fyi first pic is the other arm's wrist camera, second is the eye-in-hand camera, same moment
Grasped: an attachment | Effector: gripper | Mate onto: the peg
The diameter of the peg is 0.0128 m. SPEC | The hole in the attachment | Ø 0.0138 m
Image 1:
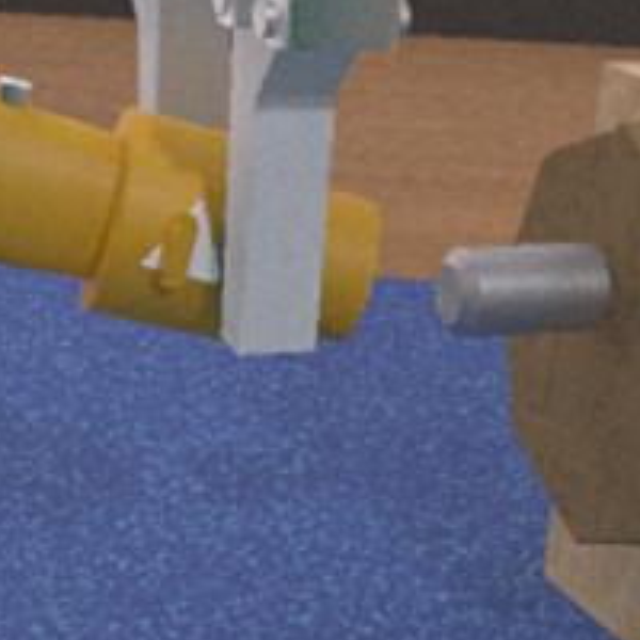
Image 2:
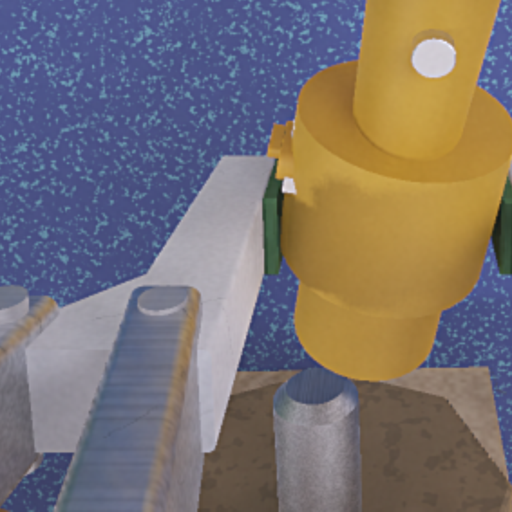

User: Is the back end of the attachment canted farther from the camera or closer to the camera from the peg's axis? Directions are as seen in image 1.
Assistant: farther
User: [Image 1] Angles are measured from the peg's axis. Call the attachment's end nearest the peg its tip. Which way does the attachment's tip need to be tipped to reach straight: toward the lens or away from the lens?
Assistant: Away from the lens, by 6°.
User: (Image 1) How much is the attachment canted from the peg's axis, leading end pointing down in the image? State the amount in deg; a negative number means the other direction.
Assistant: 16
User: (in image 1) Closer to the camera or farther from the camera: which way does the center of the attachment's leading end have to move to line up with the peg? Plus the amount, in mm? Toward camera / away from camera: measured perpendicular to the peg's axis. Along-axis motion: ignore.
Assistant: 6.9 mm closer
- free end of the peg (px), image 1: (447, 294)
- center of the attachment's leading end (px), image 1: (356, 271)
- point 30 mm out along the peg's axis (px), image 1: (248, 304)
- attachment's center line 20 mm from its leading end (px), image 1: (221, 238)
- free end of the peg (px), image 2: (315, 385)
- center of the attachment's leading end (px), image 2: (364, 324)
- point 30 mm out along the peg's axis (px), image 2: (307, 199)
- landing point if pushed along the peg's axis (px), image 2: (366, 391)
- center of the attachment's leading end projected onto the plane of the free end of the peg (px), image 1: (426, 268)
